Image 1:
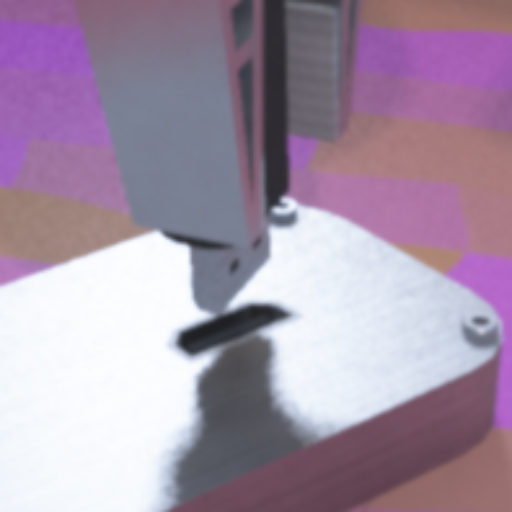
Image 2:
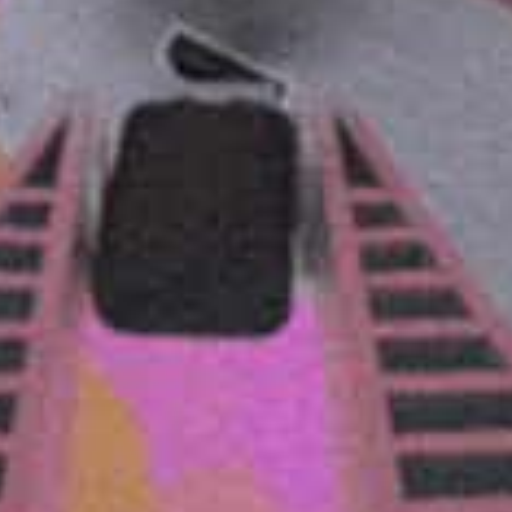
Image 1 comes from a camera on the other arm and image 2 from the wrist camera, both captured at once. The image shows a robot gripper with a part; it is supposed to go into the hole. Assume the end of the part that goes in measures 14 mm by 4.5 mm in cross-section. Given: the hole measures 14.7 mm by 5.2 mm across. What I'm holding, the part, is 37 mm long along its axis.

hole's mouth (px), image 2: (222, 76)

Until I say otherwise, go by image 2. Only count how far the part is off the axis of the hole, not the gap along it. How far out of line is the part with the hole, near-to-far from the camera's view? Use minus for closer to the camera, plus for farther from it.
+0.7 mm
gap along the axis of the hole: 5.0 mm
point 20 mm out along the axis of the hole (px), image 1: (231, 167)

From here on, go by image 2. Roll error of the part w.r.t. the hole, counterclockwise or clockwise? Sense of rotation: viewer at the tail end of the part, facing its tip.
counterclockwise

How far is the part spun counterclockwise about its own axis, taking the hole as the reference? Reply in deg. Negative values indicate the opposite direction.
27
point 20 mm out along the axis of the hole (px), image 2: (213, 157)
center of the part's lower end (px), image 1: (228, 284)
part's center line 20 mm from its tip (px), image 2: (202, 194)
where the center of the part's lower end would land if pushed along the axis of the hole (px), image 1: (227, 322)
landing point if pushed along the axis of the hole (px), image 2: (215, 80)
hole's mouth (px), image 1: (229, 326)

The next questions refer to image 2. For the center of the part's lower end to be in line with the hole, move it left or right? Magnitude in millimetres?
0.8 mm right

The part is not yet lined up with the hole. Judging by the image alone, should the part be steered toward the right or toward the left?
Toward the right
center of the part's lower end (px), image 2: (212, 99)

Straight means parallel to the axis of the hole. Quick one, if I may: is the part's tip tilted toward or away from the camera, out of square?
Toward
